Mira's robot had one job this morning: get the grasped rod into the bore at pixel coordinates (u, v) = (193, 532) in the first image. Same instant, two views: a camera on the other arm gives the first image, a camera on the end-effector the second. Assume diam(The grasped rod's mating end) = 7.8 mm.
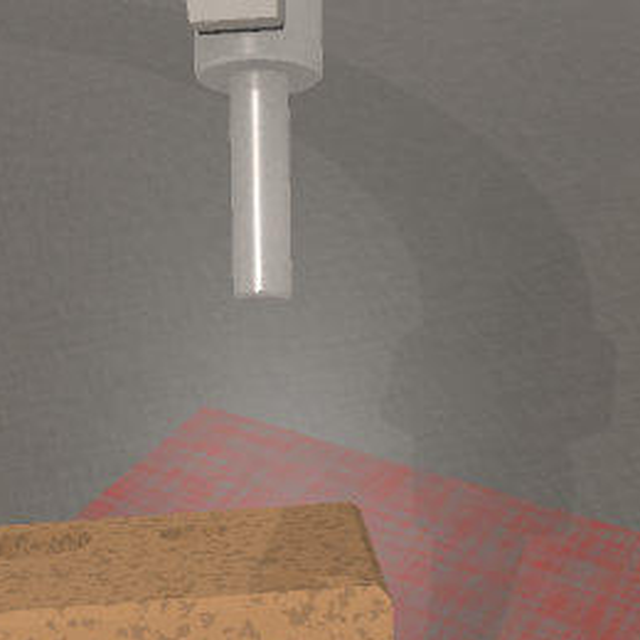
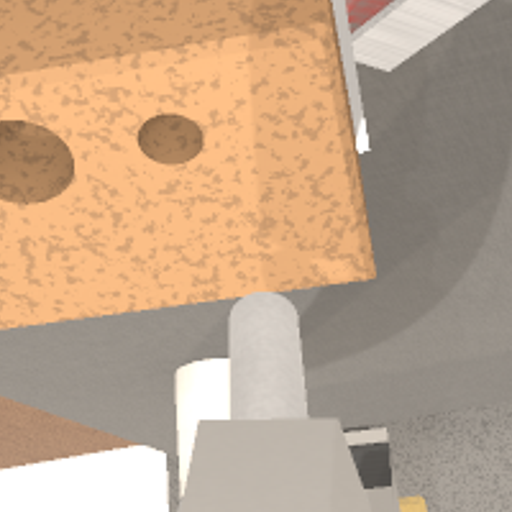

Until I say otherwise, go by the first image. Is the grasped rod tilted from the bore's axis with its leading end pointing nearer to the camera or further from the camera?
Nearer

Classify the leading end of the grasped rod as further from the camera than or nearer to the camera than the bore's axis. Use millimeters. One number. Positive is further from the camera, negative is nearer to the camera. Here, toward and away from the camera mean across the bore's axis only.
-2.4

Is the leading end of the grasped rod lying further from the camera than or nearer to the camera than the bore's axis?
Nearer

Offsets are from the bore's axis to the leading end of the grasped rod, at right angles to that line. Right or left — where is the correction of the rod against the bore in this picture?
Left

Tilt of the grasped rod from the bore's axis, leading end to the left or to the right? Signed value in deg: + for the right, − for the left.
-3

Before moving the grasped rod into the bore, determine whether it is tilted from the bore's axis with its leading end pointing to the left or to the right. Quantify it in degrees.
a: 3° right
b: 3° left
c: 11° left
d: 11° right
b
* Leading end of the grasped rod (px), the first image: (262, 300)
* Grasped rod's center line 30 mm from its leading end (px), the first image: (258, 74)
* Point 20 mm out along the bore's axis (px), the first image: (180, 391)
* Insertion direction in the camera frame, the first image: [0.05, 0.96, 0.28]
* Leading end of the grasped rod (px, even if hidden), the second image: (263, 317)
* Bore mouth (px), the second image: (170, 139)
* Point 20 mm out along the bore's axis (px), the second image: (161, 243)
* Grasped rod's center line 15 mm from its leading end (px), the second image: (268, 407)
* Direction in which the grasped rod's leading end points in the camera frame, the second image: [0.00, -0.36, 0.93]
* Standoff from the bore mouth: 31.8 mm
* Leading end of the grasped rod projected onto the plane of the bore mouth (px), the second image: (258, 137)
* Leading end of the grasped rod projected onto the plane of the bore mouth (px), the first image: (278, 529)

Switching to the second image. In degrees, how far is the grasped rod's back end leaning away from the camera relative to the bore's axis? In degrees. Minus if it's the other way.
-14

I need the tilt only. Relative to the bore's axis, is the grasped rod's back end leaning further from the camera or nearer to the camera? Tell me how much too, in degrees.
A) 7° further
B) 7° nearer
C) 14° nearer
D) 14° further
C
